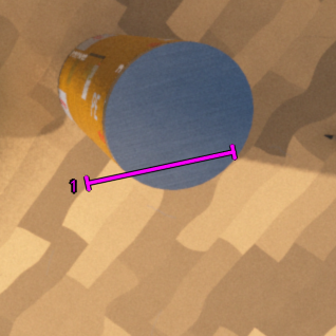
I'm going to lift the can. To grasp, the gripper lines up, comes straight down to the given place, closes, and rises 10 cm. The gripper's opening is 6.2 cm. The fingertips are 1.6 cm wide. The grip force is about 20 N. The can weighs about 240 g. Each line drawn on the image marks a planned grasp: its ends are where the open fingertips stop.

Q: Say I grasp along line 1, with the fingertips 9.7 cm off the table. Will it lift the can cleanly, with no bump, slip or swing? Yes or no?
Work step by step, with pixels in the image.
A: Open fingertips: (87, 183) and (233, 152)
Way in: clear.
The fingers overlap it by 3.7 cm from their tips.
They meet a corner or a slope.
That's too steep for friction to hold.
Answer: No
